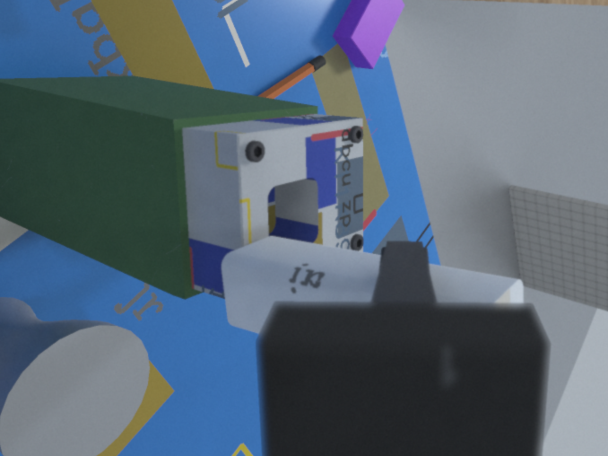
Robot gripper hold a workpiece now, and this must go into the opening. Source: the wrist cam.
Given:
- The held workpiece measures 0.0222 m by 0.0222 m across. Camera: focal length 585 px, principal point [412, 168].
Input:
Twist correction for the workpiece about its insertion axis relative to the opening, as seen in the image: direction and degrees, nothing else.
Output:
clockwise 3°
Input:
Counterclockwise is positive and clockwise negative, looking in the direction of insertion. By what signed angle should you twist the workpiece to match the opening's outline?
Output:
-3°
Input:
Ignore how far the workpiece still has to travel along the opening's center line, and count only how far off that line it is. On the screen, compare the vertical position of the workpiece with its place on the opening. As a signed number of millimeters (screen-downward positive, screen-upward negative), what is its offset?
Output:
+22 mm
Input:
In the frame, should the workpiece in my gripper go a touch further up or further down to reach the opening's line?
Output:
up
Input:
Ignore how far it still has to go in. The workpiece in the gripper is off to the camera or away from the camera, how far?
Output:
To the camera, 12 mm.
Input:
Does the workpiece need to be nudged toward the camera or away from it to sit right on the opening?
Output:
Away from it
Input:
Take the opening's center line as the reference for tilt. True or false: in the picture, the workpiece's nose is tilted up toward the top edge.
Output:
False
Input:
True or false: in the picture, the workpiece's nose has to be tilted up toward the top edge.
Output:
True
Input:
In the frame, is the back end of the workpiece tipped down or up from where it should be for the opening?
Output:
up
